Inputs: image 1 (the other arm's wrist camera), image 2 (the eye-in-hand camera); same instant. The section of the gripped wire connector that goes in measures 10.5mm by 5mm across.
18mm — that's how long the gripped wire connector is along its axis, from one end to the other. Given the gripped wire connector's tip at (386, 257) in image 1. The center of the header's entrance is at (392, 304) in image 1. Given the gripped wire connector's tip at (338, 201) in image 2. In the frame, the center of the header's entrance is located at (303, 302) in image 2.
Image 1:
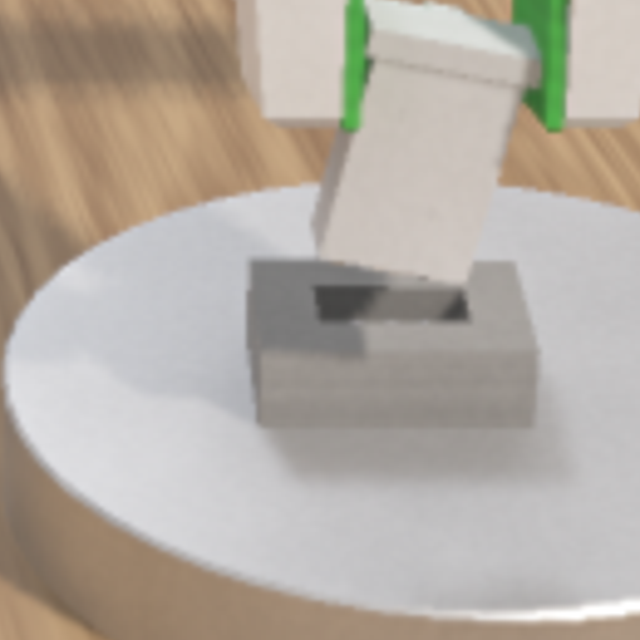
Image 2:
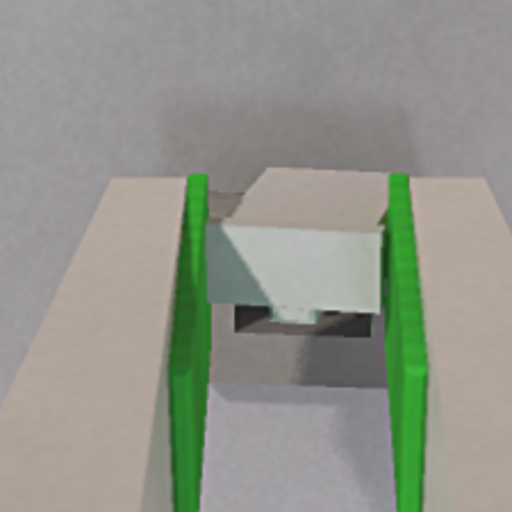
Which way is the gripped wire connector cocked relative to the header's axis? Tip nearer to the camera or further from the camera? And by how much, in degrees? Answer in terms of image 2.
1.6° further
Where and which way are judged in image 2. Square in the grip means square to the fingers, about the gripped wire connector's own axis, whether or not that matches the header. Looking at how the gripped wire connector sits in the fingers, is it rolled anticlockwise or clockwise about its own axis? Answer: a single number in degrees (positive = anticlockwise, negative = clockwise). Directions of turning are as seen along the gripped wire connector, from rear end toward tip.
-0.1
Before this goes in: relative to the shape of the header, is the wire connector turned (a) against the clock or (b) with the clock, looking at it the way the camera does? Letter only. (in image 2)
a
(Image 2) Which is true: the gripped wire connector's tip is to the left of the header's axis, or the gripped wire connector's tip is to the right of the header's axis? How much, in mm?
3 mm right
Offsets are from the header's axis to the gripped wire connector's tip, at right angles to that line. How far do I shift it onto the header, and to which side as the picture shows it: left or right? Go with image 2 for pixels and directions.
3 mm to the left
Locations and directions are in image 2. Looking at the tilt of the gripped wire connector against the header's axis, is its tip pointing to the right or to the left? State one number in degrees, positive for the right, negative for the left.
11.3
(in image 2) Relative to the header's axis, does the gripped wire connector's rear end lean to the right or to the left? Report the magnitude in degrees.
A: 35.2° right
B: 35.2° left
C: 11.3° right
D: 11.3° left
D
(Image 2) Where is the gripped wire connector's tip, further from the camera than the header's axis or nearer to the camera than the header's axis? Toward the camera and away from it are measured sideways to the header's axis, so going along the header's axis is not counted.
nearer
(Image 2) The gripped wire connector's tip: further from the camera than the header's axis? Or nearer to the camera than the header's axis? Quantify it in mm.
11 mm nearer
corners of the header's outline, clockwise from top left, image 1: (312, 285), (463, 287), (472, 323), (319, 322)
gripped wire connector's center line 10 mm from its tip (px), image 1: (424, 129)
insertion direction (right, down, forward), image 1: [-0.10, 0.86, 0.50]
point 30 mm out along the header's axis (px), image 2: (305, 447)
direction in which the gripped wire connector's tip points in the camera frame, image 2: [0.20, -0.28, 0.94]
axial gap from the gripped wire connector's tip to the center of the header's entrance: 10 mm
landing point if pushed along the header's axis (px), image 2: (335, 168)
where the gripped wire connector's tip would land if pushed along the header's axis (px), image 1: (379, 379)
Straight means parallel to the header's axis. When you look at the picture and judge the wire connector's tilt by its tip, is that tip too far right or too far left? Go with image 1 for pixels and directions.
The tip is too far left.
